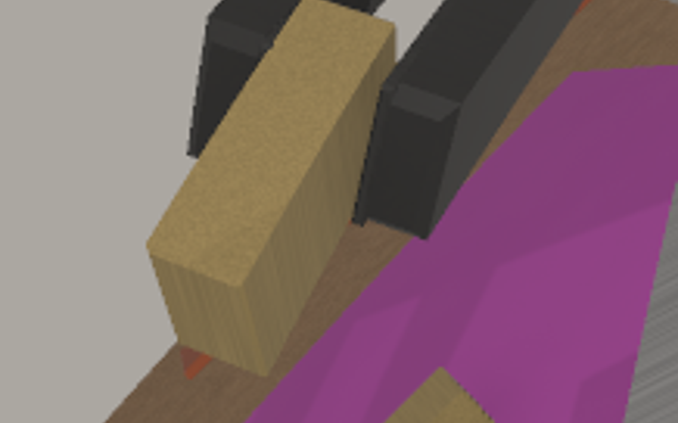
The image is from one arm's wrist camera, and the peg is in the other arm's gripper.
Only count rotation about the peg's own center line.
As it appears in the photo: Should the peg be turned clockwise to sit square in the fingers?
yes
